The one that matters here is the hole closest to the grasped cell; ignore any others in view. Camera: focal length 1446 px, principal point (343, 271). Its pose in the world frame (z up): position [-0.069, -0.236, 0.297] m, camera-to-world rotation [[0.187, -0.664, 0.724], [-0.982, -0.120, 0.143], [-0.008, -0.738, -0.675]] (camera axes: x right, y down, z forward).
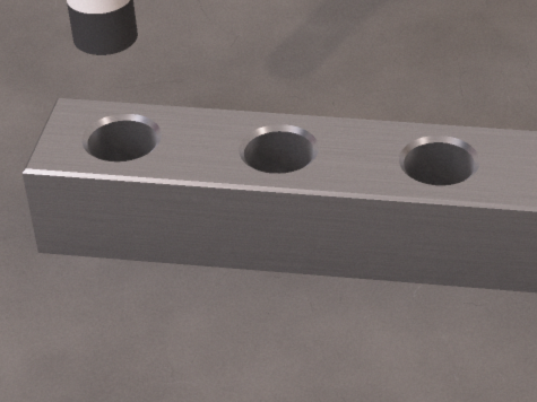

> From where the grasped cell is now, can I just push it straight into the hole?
Yes. It's lined up and straight, so slide it straight in.
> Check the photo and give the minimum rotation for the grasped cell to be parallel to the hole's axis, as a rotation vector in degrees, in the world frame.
[0, 0, 0]
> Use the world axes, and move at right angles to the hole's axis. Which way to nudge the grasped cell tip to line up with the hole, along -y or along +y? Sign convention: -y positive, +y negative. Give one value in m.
0.0003
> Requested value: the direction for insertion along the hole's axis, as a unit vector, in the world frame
[0.00, 0.00, -1.00]
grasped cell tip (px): (105, 38)
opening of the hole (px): (121, 137)
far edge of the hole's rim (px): (119, 117)
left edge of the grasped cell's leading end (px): (73, 42)
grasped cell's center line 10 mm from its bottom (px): (101, 7)
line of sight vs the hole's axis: 53.4°
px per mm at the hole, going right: 3.3
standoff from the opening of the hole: 0.0359 m
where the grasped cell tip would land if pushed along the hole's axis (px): (119, 138)
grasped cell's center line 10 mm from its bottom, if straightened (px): (101, 7)
